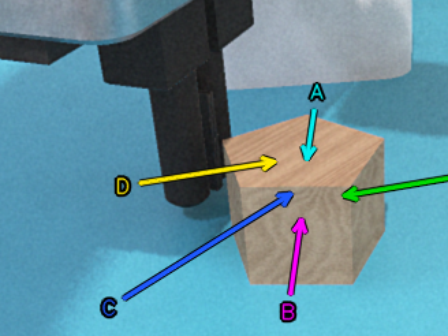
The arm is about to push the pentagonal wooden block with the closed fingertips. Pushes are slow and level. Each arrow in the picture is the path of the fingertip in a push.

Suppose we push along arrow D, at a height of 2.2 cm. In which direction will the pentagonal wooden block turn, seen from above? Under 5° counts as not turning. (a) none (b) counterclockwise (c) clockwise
c
